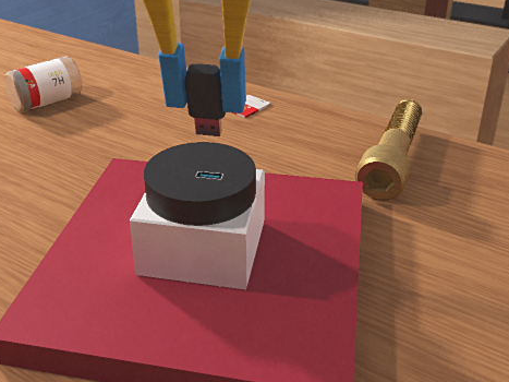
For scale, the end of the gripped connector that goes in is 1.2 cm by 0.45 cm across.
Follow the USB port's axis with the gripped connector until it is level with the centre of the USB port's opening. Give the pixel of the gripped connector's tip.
(210, 173)
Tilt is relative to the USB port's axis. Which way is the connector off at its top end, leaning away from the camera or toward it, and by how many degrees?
Toward the camera, 13.3°
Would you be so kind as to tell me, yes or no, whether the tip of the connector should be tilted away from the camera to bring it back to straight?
No
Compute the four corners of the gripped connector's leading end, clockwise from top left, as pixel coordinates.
(197, 128), (222, 130), (220, 137), (195, 134)
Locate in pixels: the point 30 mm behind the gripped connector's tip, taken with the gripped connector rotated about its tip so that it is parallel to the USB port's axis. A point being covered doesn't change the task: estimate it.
(207, 74)
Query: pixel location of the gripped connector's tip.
(209, 132)
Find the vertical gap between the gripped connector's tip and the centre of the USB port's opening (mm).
22.4 mm
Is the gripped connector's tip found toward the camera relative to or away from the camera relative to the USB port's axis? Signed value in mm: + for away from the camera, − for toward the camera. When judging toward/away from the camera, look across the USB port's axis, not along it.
+2.1
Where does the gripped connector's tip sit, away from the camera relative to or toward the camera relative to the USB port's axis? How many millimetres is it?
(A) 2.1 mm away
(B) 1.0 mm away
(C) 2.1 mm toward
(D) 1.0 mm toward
A
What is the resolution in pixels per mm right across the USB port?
2.0
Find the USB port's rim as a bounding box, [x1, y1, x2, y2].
[196, 171, 222, 179]
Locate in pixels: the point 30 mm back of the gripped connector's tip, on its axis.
(204, 82)
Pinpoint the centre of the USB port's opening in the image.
(209, 175)
